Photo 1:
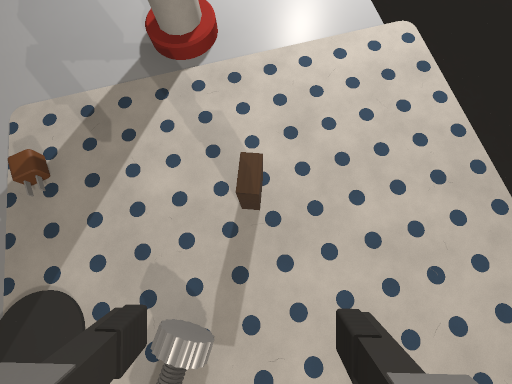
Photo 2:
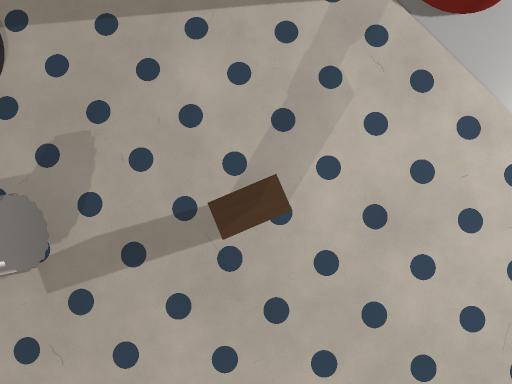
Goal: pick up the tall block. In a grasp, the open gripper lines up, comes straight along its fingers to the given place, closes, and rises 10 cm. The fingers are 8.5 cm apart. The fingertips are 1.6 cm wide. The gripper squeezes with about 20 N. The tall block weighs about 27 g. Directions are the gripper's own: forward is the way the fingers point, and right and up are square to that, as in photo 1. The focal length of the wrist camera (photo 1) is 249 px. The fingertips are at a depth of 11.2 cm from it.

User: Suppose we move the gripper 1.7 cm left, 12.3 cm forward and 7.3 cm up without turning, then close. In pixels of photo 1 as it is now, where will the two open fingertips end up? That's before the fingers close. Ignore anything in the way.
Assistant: (190, 181) and (279, 181)

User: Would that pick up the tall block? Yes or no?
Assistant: Yes
